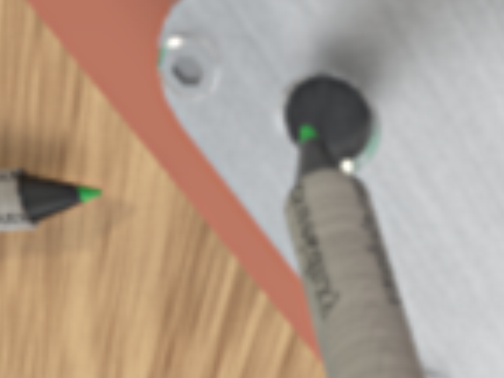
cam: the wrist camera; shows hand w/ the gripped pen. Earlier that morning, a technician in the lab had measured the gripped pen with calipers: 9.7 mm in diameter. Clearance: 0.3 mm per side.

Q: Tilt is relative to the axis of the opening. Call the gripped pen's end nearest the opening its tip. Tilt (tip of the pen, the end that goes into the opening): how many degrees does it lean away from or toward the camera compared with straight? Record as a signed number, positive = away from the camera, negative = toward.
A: -6°
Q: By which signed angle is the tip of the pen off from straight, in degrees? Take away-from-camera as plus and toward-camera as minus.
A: -6°
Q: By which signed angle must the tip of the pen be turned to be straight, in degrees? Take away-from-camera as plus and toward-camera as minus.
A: +6°
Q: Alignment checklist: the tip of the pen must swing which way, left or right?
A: right
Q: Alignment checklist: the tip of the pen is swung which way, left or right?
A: left
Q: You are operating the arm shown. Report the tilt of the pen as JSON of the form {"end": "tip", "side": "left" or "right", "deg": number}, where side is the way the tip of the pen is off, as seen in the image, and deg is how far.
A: {"end": "tip", "side": "left", "deg": 16}
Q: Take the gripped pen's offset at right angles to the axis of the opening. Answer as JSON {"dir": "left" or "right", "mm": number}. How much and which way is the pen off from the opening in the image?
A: {"dir": "left", "mm": 2}
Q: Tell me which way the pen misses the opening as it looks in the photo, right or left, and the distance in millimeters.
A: Left, 2 millimeters
